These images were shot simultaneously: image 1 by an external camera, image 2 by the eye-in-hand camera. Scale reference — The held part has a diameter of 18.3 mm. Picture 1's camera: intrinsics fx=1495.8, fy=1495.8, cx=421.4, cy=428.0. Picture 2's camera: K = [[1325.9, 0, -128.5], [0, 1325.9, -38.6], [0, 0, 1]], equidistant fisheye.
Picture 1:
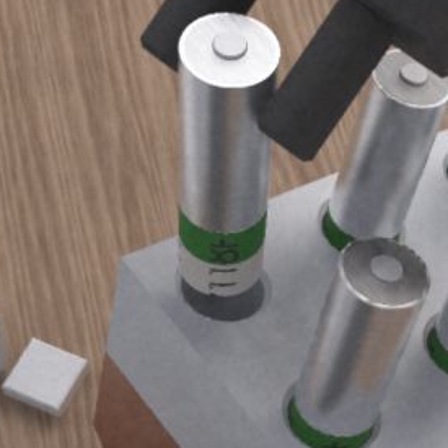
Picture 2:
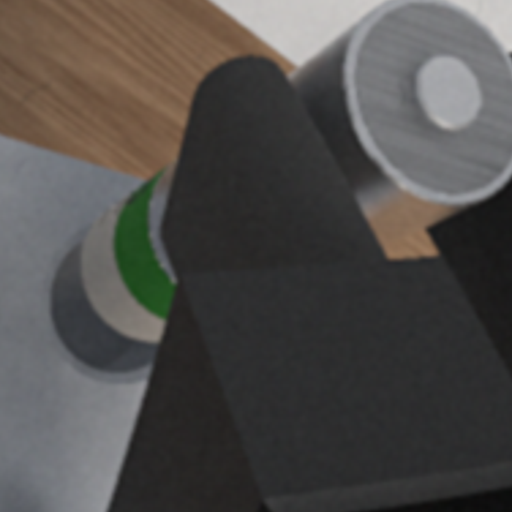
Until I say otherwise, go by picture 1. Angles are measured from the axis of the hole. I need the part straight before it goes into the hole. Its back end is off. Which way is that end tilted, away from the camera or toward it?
Toward the camera.
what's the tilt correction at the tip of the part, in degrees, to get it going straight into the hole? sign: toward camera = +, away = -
+7°
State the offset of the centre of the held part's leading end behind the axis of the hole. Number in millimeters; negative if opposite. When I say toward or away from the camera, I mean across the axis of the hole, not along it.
-3
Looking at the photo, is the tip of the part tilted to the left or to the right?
To the right.
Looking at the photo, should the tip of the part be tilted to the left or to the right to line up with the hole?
To the left.
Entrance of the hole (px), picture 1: (224, 284)
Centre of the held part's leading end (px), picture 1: (220, 262)
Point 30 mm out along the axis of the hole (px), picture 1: (246, 191)
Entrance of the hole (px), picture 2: (123, 300)
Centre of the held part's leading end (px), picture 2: (149, 269)
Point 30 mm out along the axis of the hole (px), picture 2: (210, 291)
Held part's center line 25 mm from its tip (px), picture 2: (236, 219)
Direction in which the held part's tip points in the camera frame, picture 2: [-0.18, 0.42, 0.89]
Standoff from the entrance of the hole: 10 mm
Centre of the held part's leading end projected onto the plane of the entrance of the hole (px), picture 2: (123, 273)
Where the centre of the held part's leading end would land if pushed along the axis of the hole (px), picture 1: (213, 292)
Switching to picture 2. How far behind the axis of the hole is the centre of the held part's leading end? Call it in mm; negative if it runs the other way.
1
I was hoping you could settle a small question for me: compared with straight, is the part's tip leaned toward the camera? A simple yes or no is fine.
Yes
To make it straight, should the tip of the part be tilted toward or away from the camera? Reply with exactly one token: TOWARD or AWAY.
AWAY
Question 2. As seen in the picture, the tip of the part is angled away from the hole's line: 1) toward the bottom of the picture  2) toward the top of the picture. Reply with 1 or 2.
1
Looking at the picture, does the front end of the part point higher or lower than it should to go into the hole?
lower
